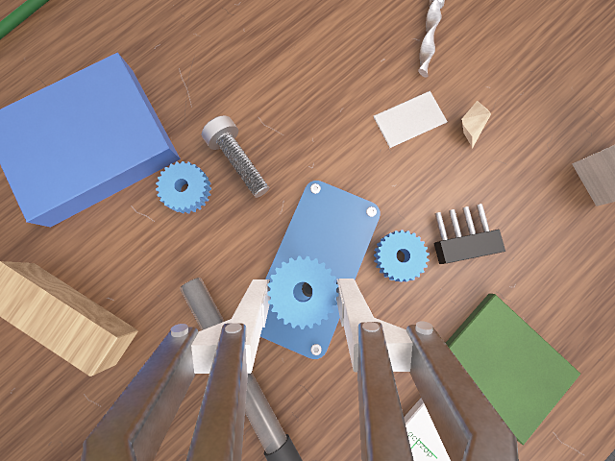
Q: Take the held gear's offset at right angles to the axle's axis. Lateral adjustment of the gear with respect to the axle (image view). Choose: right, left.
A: Right
